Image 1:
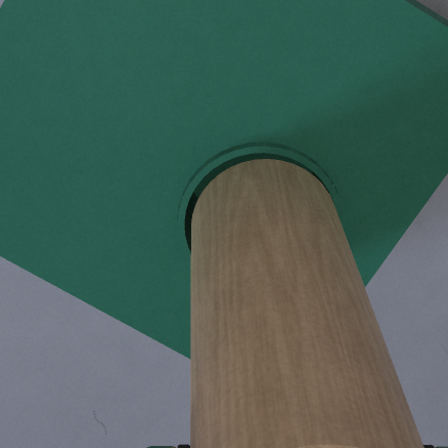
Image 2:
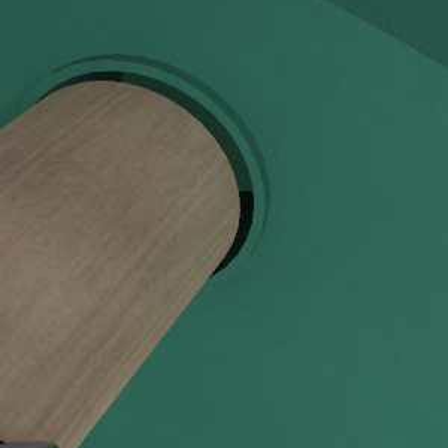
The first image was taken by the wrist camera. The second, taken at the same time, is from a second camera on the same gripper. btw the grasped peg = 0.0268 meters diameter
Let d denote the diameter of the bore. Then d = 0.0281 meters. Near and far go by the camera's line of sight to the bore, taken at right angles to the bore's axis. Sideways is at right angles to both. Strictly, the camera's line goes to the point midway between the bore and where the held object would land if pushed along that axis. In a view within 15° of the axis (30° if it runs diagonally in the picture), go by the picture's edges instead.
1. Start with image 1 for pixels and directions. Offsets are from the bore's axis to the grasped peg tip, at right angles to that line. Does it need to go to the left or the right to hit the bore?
left

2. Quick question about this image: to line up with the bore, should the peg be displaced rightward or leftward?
It should be displaced leftward.

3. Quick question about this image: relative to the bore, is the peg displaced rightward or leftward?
It's displaced rightward.
